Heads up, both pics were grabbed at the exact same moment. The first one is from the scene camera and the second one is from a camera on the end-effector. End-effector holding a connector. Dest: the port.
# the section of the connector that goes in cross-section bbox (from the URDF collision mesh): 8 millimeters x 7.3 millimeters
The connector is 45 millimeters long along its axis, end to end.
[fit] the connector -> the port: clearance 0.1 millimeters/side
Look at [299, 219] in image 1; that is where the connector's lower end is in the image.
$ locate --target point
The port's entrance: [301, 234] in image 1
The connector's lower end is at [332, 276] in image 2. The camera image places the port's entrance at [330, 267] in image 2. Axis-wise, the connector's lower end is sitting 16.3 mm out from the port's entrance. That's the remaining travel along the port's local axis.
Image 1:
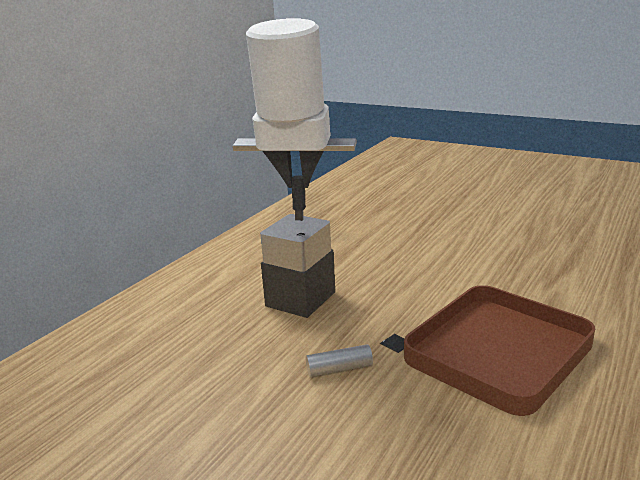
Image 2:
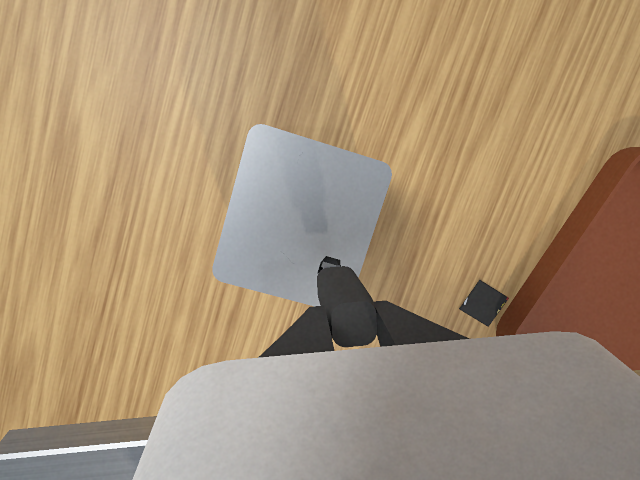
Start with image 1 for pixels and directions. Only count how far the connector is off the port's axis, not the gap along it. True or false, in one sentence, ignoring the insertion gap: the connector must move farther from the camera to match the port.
False, it must not move farther from the camera.

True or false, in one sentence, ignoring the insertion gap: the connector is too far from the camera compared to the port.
True, it is too far from the camera.

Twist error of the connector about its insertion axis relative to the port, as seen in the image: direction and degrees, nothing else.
counterclockwise 20°

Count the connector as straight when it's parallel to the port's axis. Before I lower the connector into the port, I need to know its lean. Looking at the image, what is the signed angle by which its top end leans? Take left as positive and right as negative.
-2°

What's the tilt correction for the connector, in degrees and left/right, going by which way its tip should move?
2° right

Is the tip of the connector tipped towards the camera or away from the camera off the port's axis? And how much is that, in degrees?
Towards, 1 deg
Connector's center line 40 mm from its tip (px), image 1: [298, 182]
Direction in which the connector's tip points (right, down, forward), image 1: [0.02, 0.92, 0.40]
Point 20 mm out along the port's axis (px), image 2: [335, 282]
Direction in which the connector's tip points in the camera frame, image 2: [-0.09, -0.18, 0.98]
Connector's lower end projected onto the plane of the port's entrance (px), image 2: [327, 263]
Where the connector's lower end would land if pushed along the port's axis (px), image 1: [300, 233]

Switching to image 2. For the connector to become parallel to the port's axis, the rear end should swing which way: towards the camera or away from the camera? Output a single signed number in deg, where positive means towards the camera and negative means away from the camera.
-1
